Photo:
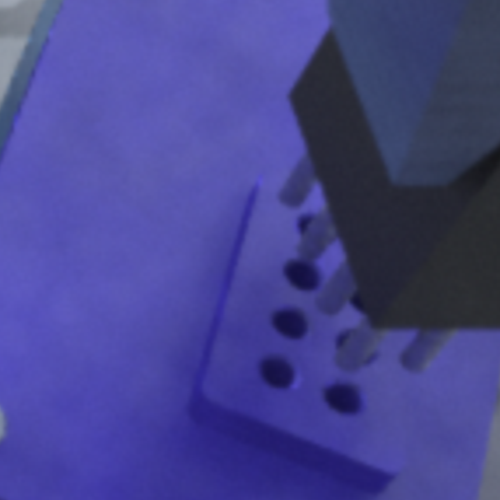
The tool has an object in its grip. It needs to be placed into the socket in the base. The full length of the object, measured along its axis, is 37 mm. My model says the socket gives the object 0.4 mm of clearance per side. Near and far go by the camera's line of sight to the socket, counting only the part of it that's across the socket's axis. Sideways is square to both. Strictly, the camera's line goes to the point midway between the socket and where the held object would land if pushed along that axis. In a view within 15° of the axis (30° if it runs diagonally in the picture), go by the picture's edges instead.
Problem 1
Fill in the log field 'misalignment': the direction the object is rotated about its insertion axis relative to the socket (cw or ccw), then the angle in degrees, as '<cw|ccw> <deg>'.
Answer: ccw 27
